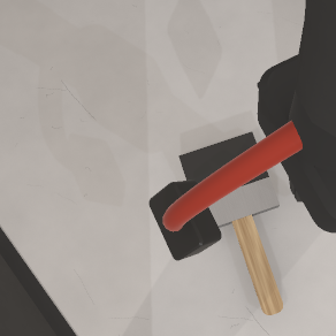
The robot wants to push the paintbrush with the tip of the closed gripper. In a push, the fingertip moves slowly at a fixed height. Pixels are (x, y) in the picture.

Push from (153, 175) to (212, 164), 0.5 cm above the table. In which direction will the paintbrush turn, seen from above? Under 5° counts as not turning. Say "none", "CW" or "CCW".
CW
